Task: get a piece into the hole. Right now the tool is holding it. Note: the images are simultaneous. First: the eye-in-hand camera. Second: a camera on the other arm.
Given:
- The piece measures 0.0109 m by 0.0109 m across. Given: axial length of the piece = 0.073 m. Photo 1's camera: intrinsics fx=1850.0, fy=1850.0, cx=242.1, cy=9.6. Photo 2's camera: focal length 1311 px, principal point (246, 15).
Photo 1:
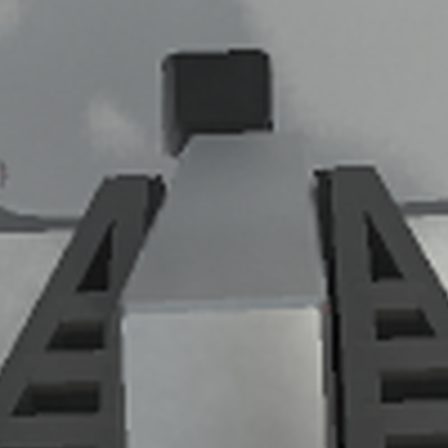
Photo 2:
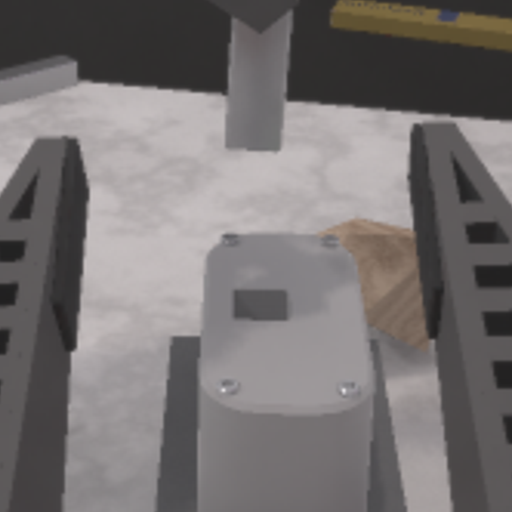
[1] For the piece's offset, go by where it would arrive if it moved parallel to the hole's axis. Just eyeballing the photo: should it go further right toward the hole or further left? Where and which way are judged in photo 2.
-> It should go further right.

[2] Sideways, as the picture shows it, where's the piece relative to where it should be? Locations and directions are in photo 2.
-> Too far left

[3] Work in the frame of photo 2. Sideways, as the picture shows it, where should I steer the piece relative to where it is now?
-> Further right

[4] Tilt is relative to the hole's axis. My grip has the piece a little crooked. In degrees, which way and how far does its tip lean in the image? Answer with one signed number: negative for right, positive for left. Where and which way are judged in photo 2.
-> 2°

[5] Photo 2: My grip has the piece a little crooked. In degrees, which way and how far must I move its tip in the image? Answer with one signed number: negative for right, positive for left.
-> -2°

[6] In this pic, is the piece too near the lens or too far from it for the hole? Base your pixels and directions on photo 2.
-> Too near

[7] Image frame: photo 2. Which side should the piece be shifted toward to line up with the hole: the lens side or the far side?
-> the far side
